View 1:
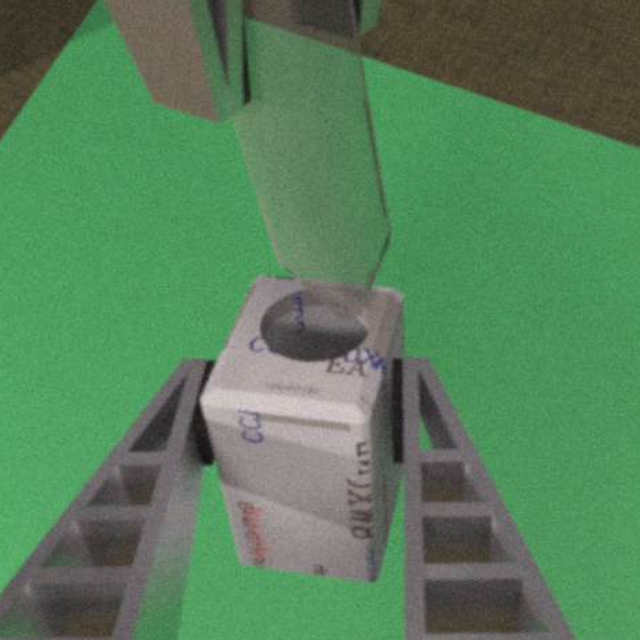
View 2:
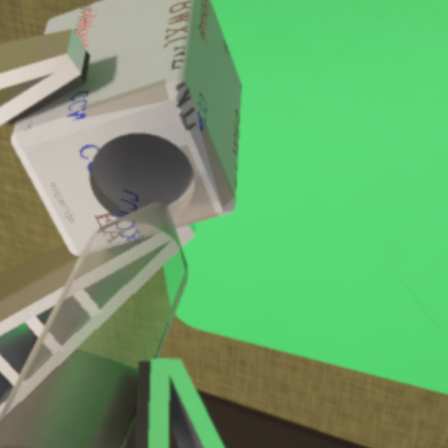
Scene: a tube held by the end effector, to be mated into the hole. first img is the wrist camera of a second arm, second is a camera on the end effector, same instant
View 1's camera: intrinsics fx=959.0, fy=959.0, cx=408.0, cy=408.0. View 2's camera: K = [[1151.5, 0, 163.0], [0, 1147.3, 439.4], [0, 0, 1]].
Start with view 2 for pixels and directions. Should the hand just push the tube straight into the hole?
Not yet. Tilt the tube's rear end 10 degrees to the right, pivoting on its tip. Shift the tube 4.0 mm to the left and 4.5 mm nearer to the camera. Then guide it straight in.
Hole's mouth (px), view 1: [315, 323]
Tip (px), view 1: [349, 309]
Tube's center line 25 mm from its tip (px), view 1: [323, 199]
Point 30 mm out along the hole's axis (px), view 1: [299, 175]
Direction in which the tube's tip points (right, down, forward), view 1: [0.11, 0.58, 0.81]
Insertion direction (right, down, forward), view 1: [0.01, 0.69, 0.73]
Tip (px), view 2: [159, 213]
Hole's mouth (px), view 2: [141, 179]
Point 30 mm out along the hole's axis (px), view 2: [126, 280]
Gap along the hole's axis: 3.0 mm
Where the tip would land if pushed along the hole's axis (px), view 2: [160, 204]
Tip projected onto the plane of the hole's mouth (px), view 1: [350, 322]
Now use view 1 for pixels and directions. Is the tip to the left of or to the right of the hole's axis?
Right
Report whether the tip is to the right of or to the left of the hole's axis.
Right
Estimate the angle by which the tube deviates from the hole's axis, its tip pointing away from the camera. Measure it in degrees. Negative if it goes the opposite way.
7
